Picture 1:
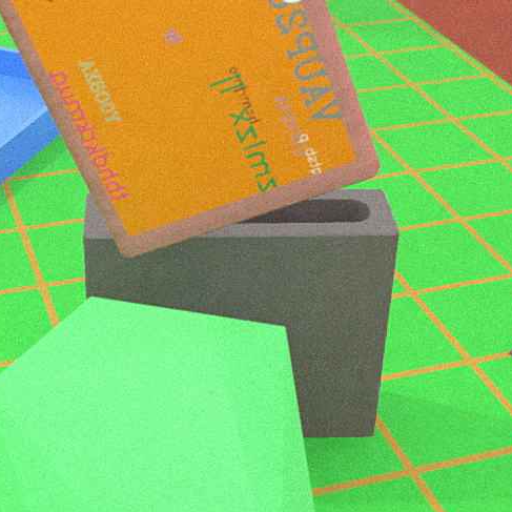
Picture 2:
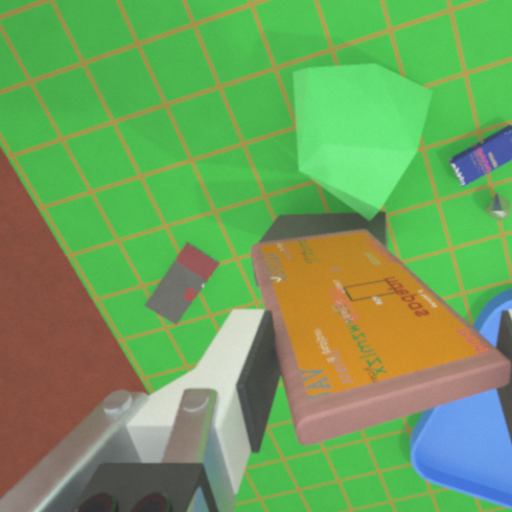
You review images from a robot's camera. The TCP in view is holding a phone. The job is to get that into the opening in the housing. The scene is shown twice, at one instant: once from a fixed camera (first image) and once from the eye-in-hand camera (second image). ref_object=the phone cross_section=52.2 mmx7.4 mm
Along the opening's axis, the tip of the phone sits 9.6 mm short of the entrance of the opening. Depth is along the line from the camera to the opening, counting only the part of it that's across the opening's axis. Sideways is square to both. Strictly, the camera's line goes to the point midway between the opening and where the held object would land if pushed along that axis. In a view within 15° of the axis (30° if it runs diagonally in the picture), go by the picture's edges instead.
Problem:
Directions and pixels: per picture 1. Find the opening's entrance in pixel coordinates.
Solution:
[238, 211]
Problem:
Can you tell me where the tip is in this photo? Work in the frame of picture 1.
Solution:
[248, 210]
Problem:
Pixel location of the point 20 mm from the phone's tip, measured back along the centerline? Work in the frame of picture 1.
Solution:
[211, 122]
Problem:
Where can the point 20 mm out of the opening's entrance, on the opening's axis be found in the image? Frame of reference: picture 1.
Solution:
[242, 123]
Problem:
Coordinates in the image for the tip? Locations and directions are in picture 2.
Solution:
[312, 242]
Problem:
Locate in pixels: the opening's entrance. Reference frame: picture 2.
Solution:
[319, 267]
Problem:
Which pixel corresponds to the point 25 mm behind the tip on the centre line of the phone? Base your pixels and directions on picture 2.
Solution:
[326, 264]
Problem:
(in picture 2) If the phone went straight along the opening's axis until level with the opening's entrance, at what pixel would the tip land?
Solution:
[316, 235]
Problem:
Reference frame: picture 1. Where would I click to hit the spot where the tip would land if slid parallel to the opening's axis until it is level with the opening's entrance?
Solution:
[246, 253]
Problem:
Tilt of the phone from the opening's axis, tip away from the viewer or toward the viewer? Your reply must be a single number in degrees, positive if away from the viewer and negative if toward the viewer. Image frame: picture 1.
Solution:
3
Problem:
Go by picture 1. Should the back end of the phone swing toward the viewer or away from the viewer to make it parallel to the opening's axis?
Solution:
Away
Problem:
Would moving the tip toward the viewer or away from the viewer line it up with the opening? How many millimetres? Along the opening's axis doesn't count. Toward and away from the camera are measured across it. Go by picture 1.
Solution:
16 mm away
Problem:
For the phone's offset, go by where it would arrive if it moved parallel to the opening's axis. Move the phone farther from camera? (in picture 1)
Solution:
Yes
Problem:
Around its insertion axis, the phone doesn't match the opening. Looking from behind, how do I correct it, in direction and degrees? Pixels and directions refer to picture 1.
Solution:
Counter-clockwise by 2°
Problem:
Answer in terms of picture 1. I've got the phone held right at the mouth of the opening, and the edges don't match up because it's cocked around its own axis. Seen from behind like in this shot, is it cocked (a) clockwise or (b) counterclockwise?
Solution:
a
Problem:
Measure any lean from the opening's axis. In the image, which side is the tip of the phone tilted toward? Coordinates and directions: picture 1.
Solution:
Right
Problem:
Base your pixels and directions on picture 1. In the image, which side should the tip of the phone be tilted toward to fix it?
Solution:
Left
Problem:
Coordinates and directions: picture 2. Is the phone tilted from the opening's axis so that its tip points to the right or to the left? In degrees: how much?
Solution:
20° left
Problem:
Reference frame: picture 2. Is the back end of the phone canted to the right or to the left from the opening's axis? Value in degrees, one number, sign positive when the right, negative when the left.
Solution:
20
